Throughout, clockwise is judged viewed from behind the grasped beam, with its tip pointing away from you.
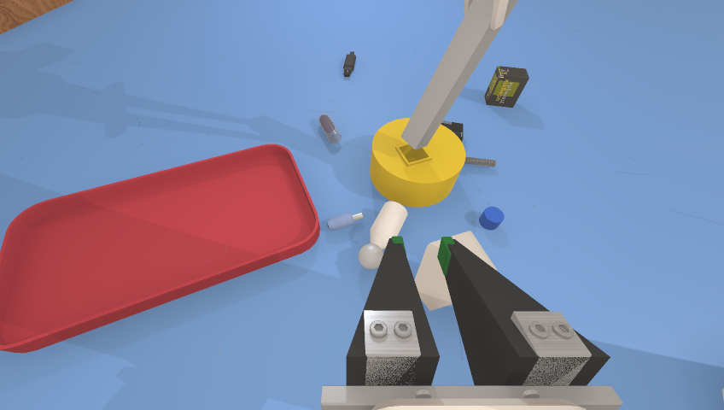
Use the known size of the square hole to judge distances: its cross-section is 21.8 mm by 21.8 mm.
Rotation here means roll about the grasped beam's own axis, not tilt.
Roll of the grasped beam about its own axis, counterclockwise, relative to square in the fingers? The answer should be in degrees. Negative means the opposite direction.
13
